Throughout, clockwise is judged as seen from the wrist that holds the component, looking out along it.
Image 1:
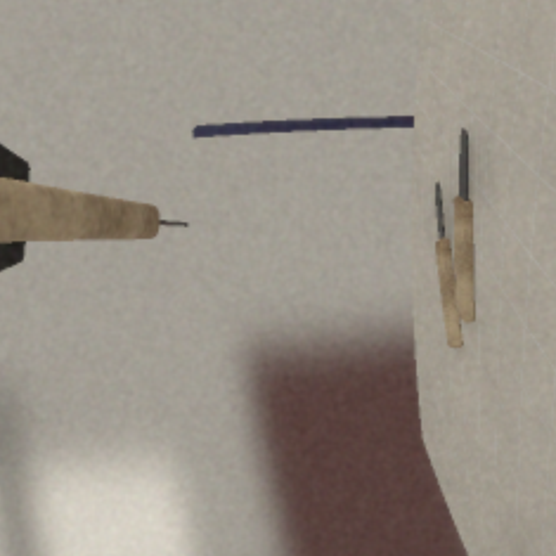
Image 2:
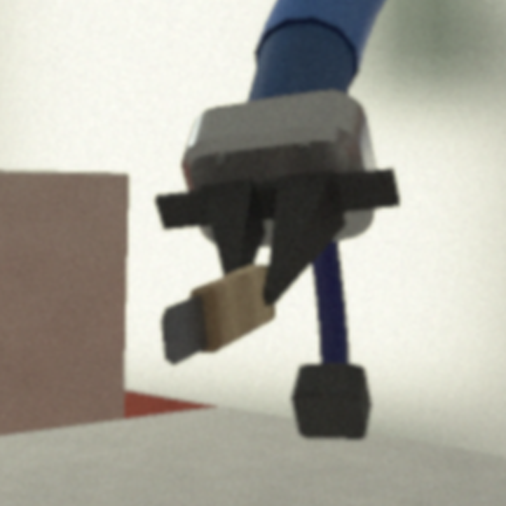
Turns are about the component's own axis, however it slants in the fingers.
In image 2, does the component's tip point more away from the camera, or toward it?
toward
